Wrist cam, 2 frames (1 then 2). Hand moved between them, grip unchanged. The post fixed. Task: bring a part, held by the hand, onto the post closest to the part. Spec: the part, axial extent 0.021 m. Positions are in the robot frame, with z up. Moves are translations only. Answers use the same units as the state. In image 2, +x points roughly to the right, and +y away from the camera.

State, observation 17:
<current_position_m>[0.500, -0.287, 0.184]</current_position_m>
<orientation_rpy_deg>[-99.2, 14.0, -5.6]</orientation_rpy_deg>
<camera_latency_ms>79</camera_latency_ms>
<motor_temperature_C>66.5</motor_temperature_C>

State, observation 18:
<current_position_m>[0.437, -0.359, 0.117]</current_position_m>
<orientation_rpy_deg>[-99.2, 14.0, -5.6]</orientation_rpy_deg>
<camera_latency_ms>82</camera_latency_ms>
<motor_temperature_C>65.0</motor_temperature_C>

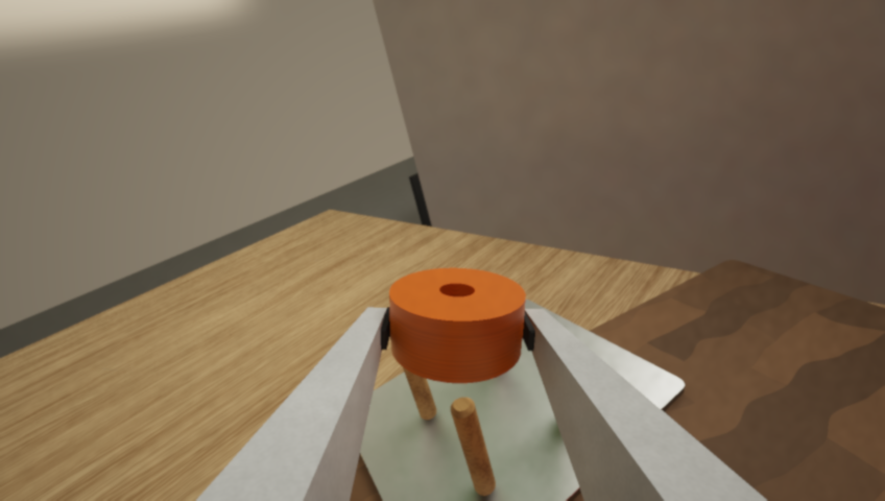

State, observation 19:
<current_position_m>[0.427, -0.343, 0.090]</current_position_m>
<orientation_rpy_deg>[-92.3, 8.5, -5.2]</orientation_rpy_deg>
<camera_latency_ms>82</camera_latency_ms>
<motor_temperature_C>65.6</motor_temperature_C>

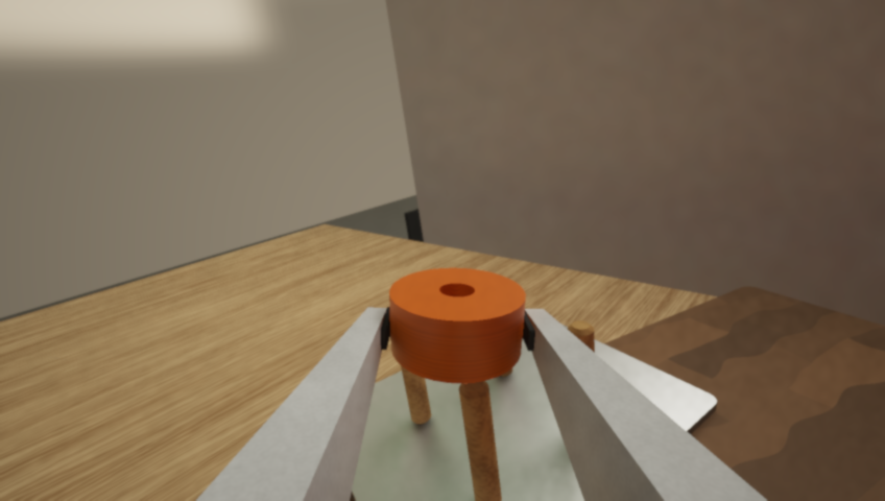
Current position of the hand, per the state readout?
[0.427, -0.343, 0.090]
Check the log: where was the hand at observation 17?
[0.500, -0.287, 0.184]
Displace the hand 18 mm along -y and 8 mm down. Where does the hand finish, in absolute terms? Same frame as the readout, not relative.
[0.427, -0.361, 0.082]
